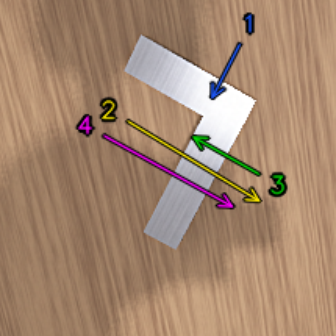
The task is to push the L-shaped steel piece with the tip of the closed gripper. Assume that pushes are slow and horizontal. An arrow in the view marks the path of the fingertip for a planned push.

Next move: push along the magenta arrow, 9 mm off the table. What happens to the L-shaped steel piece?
It slides, and turns counterclockwise by about 40° (seen from above).
